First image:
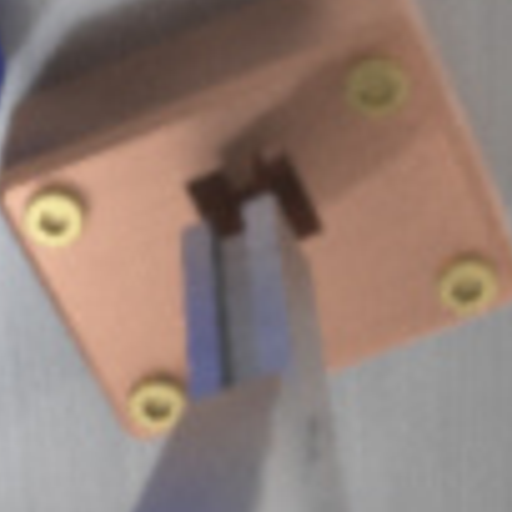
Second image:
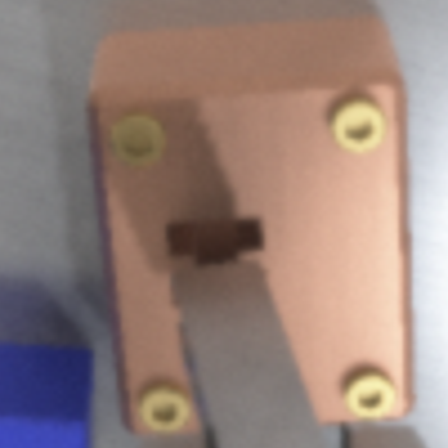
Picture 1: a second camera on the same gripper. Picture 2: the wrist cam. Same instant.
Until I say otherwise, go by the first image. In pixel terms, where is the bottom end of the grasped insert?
[245, 243]
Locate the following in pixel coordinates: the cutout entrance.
[254, 207]
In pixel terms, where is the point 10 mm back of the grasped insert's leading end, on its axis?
[252, 308]
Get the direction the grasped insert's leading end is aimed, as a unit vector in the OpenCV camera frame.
[-0.07, -0.45, 0.89]
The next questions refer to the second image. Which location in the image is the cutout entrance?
[217, 263]
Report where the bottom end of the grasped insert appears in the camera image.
[218, 299]
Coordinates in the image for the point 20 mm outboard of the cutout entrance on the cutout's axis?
[217, 354]
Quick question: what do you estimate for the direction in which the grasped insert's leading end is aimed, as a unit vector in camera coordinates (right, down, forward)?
[-0.17, -0.29, 0.94]
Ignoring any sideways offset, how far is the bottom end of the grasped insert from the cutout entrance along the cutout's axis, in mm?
6.6 mm
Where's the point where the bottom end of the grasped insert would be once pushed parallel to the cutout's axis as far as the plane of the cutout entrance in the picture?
[217, 271]
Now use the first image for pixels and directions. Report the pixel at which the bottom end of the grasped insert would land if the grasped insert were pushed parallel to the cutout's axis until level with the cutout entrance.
[244, 211]
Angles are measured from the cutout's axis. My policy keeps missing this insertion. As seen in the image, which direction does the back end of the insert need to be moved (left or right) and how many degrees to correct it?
Left, 2 degrees
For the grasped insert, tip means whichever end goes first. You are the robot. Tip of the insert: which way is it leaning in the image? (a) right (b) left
b
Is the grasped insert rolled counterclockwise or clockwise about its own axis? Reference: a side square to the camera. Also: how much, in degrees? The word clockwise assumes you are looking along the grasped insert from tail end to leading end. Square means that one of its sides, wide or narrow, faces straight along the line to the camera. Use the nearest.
19 degrees counterclockwise
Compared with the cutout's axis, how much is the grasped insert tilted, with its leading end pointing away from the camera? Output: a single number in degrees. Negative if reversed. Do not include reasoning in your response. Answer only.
-8
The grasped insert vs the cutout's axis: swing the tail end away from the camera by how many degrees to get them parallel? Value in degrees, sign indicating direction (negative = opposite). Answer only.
-8
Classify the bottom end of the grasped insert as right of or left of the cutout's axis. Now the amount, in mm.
0.9 mm left
